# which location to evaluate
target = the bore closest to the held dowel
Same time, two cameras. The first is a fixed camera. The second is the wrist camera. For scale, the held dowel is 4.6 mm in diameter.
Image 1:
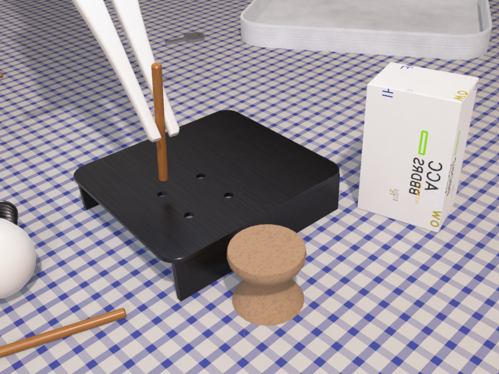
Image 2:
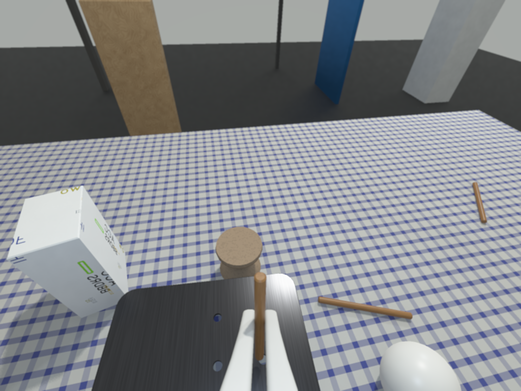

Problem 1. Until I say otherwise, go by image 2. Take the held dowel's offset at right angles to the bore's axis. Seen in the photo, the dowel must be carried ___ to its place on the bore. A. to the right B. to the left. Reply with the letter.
A
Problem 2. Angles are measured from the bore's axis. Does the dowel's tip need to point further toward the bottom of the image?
No
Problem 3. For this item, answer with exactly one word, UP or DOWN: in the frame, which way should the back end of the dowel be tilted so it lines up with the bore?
DOWN
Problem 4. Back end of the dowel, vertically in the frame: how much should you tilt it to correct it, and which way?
9°, down
